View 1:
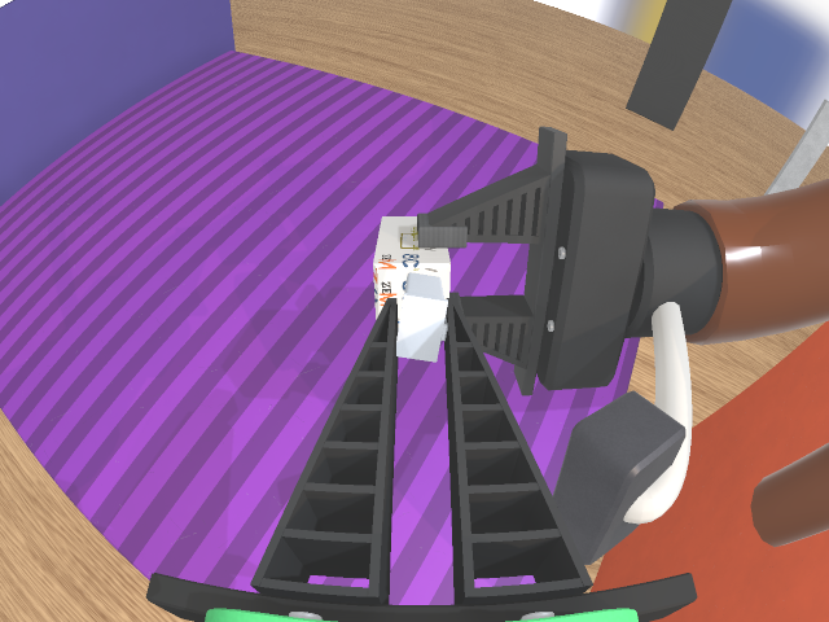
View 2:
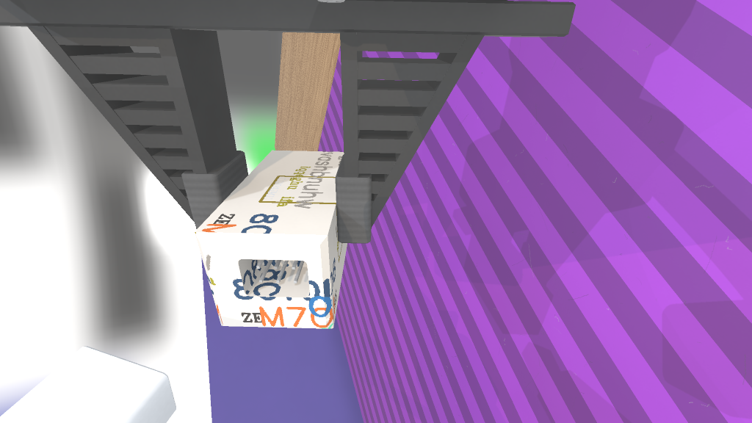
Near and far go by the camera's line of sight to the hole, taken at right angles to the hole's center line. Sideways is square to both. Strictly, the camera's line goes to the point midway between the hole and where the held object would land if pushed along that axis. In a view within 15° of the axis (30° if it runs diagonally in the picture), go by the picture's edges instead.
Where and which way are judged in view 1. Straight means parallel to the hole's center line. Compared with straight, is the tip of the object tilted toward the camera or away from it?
The tip is tilted 12° away from the camera.
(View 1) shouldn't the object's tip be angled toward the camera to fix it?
yes
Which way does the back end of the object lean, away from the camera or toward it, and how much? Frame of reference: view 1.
Toward the camera, 12 degrees.
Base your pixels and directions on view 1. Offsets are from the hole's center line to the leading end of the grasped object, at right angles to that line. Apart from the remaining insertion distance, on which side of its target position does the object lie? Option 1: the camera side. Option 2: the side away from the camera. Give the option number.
1
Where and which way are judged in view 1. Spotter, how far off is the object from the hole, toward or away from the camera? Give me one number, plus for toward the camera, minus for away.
+16.6 mm
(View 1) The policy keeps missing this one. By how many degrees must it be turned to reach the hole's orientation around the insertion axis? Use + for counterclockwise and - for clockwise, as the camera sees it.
9°
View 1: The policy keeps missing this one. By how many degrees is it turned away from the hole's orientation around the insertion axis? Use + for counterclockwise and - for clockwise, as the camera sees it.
-9°
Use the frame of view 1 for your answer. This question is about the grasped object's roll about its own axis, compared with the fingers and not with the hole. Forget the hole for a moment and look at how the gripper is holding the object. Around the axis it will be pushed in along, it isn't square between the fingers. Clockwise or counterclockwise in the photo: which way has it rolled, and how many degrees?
clockwise, 9 degrees
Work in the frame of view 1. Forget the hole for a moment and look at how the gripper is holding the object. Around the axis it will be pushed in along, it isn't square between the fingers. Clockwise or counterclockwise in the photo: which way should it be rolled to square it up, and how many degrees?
counterclockwise, 9 degrees
